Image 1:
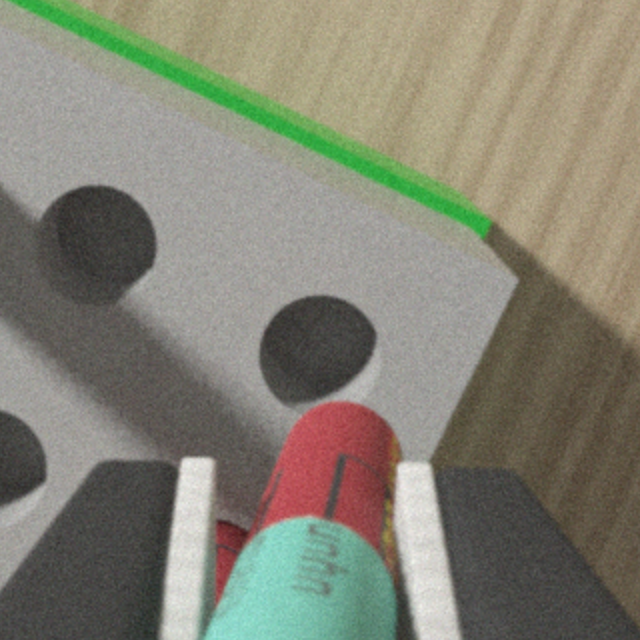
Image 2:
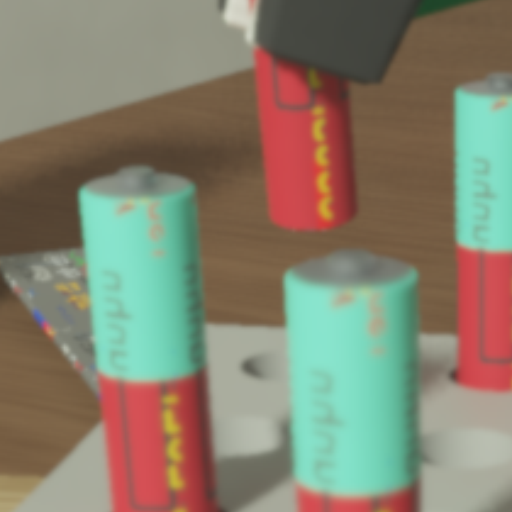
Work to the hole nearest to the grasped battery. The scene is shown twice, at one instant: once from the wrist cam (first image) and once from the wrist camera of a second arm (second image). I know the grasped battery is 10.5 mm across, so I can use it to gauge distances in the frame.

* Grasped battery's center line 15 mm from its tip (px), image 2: (303, 87)
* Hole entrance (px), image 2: (291, 365)
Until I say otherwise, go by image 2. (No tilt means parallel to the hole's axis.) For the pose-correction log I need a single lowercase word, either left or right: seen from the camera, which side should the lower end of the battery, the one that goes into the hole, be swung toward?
left
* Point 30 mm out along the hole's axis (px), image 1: (333, 476)
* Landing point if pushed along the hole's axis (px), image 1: (334, 393)
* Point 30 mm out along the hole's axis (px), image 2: (279, 107)
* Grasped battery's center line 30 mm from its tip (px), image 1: (306, 624)
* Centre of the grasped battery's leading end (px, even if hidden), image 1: (343, 460)
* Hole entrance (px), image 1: (320, 355)
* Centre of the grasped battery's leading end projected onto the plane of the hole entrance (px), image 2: (320, 358)
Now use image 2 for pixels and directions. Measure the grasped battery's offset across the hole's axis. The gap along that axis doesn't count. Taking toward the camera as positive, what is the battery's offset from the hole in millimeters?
-2.2 mm
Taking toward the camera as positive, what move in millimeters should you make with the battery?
2.2 mm
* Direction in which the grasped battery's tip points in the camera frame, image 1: [0.13, 0.06, 0.99]
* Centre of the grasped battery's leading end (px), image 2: (314, 215)
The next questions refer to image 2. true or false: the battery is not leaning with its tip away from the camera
false
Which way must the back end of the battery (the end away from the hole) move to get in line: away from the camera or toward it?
Away from the camera
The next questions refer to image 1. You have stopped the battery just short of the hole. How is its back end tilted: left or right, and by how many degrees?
Left, 7°
